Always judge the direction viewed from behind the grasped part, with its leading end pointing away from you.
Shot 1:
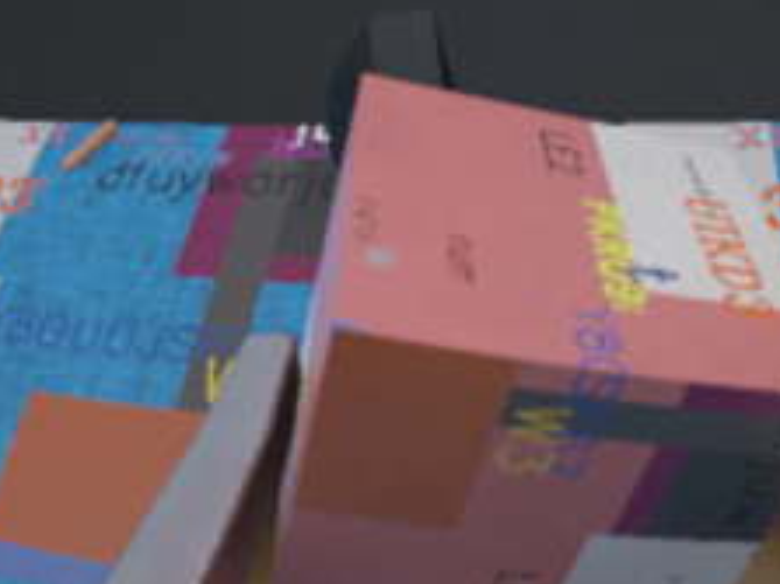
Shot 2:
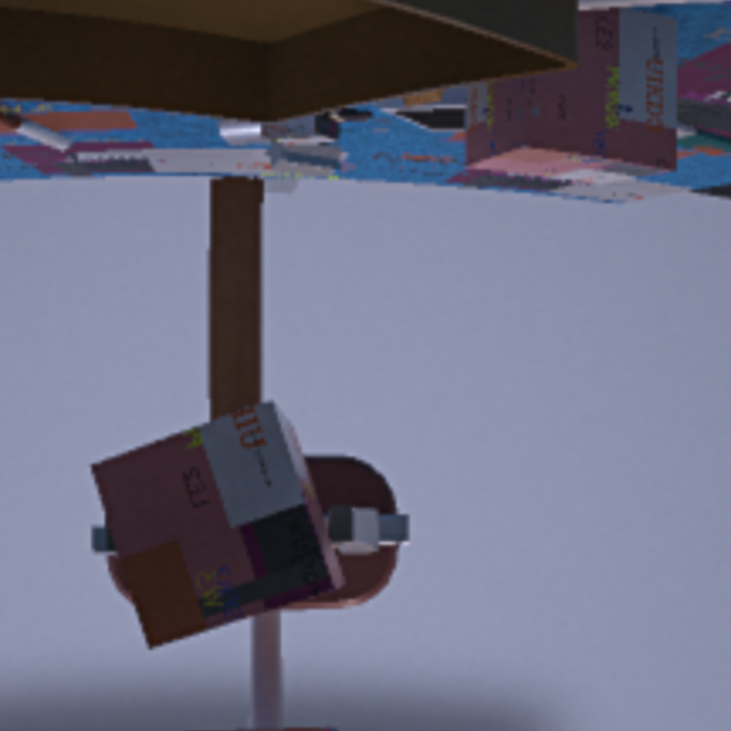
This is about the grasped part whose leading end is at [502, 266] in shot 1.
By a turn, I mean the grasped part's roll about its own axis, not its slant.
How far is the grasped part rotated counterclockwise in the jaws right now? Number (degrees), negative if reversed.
-16
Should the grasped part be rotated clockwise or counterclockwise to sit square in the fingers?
counterclockwise
